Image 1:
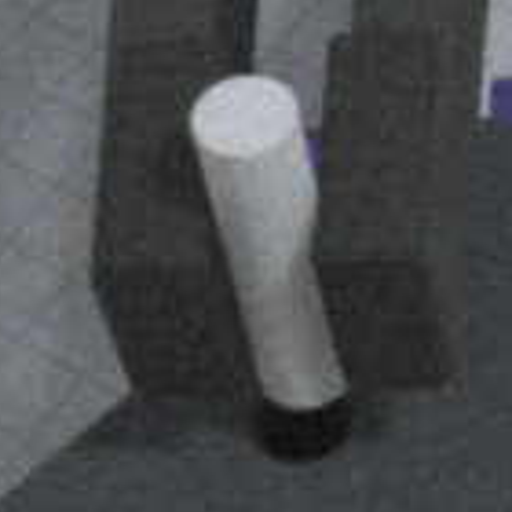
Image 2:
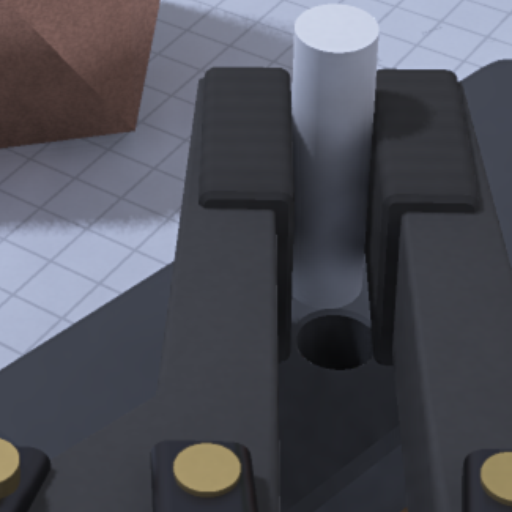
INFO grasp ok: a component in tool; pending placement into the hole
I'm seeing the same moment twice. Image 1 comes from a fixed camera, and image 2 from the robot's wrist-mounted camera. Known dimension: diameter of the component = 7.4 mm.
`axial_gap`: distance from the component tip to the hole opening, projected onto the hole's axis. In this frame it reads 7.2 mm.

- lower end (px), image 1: [307, 369]
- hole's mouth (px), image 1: [301, 418]
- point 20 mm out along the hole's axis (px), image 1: [262, 273]
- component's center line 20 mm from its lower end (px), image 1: [267, 208]
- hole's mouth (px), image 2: [336, 338]
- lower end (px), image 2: [324, 282]
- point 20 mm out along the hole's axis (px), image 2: [344, 179]
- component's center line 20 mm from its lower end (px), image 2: [332, 121]
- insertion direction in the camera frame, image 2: [0.03, 0.84, 0.54]
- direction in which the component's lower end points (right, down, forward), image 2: [0.04, 0.82, 0.57]
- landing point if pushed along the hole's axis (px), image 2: [321, 337]
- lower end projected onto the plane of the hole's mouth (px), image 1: [320, 419]
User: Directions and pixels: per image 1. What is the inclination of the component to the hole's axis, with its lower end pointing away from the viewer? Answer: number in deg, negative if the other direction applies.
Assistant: -2
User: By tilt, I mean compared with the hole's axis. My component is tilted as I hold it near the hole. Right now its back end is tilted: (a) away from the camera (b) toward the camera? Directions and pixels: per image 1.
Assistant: a
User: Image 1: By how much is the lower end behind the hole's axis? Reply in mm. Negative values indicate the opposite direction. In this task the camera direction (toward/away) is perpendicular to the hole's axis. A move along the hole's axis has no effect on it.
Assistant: -0.6
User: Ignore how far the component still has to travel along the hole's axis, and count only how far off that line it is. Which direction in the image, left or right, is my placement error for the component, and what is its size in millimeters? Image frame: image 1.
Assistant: Right, 1.4 mm
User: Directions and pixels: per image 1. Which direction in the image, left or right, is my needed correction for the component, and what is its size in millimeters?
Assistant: Left, 1.4 mm
